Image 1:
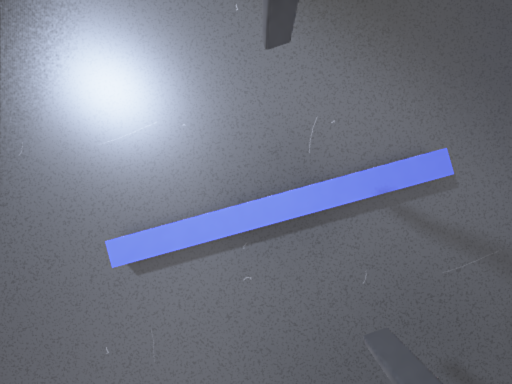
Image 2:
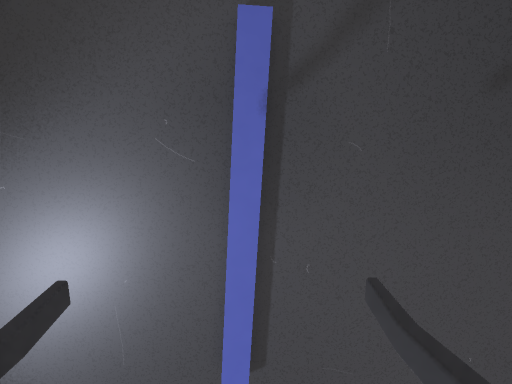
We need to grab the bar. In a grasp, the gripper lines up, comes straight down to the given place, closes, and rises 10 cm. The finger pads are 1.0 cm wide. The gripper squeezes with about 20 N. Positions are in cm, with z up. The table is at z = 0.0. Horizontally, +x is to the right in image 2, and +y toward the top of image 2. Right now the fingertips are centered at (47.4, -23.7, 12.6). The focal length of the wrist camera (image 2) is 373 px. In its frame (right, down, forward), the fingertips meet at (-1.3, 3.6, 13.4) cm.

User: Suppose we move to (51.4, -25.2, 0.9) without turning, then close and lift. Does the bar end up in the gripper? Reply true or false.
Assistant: true
